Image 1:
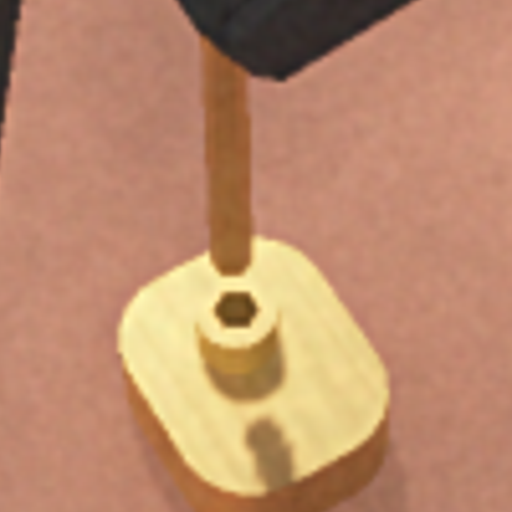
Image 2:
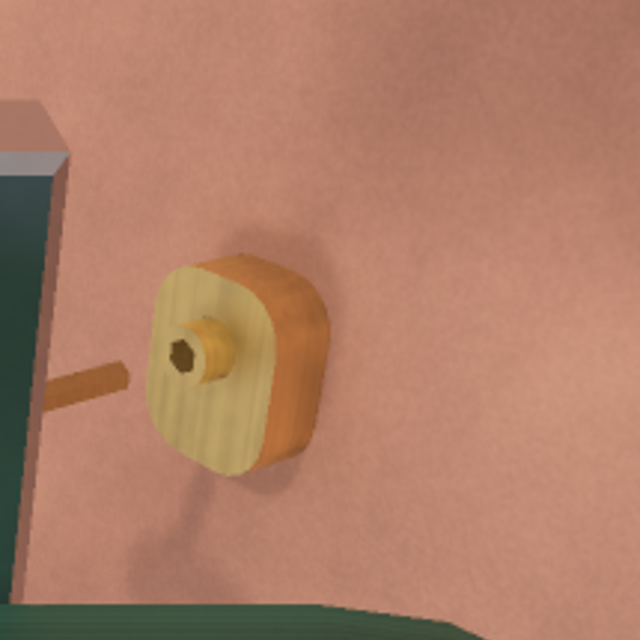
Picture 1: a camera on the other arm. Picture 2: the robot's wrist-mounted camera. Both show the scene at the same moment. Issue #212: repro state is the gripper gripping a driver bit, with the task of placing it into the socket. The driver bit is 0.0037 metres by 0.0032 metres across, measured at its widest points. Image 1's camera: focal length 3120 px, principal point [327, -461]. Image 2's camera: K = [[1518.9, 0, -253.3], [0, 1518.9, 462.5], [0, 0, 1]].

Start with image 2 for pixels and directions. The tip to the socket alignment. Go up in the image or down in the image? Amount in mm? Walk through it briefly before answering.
Tip at [120, 375], socket at [182, 356]
Gap along the axis ≈ 8.6 mm
Pushed straight in, it lands at [179, 359]
Its miss has a component of 2.4 px down in the image
Scale that way ≈ 8.73 px/mm
Offset = 2.4 / 8.73 = 0.3 mm
Answer: 0.3 mm up
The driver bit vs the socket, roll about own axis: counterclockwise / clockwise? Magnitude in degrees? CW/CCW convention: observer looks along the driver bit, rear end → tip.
Can't tell exactly from this view: somewhere between 10 degrees clockwise and 21 degrees counterclockwise. I'd look again from closer, or from another side.
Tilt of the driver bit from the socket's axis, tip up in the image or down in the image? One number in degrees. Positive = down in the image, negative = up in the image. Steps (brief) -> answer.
Tip at [120, 375]
10 mm back along its center line: [51, 394]
If it were straight, that would be at [49, 394]
The difference has a component of 1.0 px down in the image
At about 9.13 px/mm, that's 1.0 / 9.13 = 0.1 mm
Its rear end leans asin(0.1 / 10) = 1° that way, so its tip points up in the image
Answer: -1
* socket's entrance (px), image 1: [236, 309]
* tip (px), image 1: [231, 262]
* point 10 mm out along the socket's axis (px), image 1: [231, 247]
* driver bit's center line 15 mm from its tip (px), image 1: [228, 161]
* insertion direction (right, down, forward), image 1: [0.02, 0.71, 0.71]
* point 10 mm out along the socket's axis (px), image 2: [114, 374]
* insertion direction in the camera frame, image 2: [0.88, -0.23, 0.42]
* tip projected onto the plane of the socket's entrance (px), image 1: [235, 316]
